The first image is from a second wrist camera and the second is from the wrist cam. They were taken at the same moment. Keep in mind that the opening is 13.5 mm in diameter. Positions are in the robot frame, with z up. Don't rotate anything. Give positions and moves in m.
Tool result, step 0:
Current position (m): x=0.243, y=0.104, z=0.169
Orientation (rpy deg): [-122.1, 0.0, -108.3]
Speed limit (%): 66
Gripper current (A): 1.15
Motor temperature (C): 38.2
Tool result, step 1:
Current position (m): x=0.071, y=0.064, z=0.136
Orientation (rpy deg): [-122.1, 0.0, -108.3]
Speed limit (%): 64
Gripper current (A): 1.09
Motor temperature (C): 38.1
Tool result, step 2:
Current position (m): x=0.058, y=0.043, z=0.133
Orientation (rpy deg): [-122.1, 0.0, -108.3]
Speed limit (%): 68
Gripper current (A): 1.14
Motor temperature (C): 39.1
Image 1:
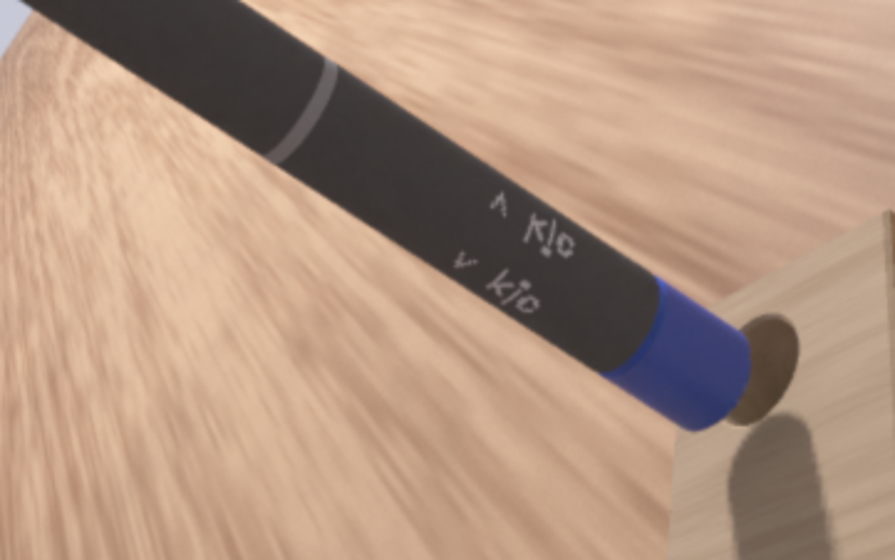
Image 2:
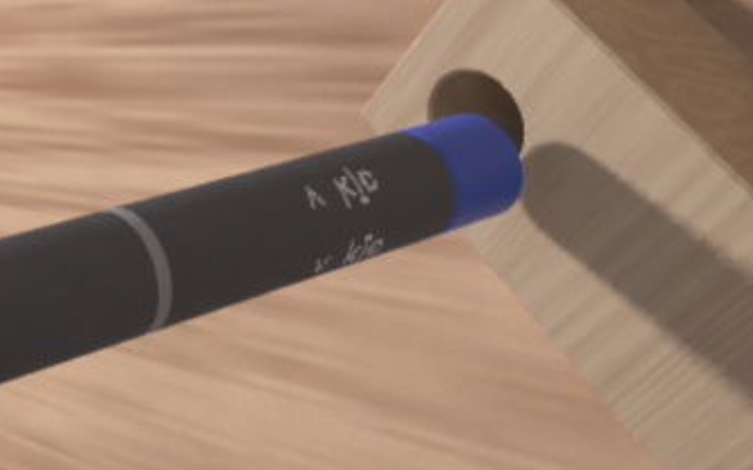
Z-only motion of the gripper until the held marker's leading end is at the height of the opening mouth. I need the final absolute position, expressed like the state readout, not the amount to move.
x=0.058, y=0.043, z=0.127
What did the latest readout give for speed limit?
68%
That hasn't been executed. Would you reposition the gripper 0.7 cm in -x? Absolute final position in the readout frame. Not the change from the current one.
x=0.051, y=0.043, z=0.133
